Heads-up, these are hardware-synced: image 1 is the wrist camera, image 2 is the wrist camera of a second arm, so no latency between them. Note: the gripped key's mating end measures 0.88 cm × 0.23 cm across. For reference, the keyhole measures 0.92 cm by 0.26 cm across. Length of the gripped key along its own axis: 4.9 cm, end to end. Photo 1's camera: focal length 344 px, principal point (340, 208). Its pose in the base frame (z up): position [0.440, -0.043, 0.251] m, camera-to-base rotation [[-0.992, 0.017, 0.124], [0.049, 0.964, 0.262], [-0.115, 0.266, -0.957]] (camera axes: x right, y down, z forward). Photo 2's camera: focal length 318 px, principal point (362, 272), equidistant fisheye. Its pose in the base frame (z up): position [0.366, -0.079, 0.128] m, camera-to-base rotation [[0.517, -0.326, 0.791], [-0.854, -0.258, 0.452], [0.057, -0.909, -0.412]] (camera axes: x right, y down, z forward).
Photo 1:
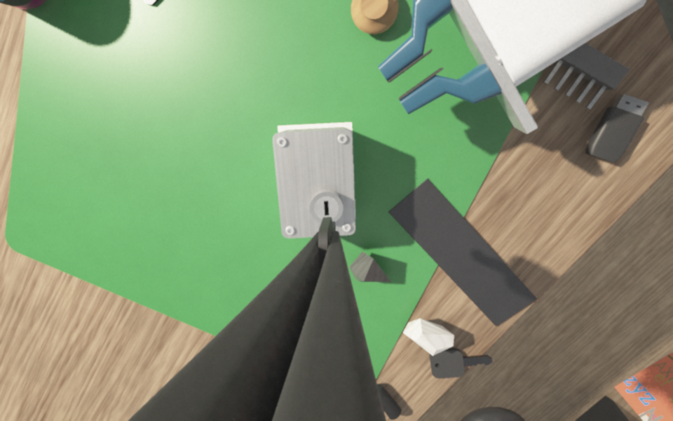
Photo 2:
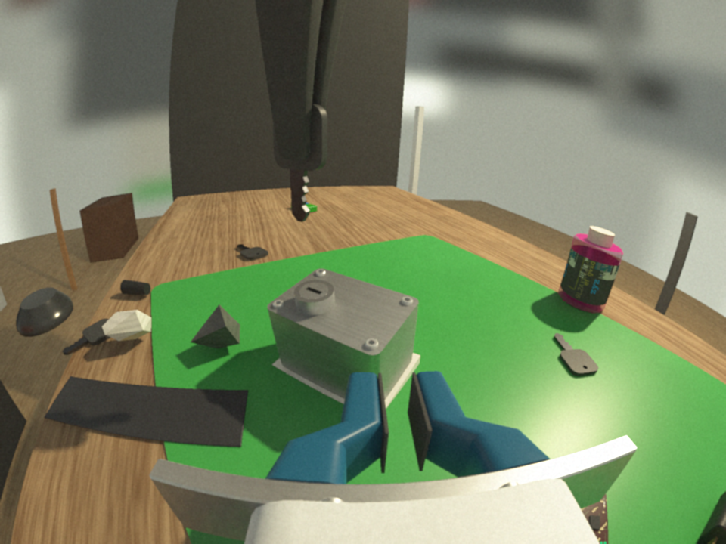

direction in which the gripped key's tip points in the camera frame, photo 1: [0.05, -0.26, 0.97]
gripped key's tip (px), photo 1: (333, 226)
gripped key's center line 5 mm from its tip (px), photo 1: (332, 229)
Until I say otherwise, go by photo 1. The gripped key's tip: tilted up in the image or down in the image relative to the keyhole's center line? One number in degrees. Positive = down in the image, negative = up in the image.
0
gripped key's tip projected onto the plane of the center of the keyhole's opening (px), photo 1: (333, 206)
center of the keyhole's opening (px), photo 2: (313, 290)
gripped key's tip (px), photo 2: (301, 221)
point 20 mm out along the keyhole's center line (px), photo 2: (309, 255)
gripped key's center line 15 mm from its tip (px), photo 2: (299, 187)
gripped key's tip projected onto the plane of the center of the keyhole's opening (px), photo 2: (310, 295)
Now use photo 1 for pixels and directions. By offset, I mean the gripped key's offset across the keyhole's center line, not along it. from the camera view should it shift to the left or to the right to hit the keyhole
to the left
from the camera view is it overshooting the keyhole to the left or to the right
to the right
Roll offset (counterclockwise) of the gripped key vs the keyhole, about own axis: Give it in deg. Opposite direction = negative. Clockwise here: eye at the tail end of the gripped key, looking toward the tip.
0
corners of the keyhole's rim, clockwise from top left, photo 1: (323, 200), (328, 200), (329, 215), (324, 215)
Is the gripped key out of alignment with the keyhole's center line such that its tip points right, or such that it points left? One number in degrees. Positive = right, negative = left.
+4
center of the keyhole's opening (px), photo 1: (326, 208)
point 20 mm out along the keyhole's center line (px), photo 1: (325, 217)
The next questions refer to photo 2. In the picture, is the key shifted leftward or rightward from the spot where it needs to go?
It's shifted leftward.
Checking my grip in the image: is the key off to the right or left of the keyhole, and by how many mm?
Left, 2 mm
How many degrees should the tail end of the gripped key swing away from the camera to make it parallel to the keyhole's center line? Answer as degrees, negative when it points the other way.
-3
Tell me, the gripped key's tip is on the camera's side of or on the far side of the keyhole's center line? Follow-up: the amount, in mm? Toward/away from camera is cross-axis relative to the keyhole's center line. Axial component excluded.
4 mm to the camera's side
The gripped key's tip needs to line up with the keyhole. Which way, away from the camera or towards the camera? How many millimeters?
4 mm away
